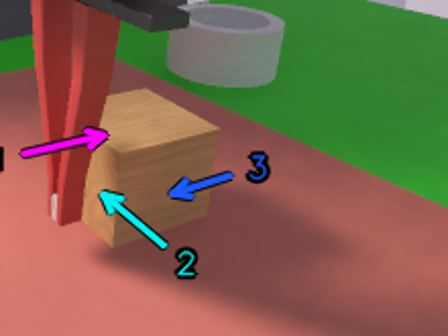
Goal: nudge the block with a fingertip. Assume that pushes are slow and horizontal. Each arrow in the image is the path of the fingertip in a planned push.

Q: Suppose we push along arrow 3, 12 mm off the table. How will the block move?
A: It slides, and turns clockwise by about 5° (seen from above).
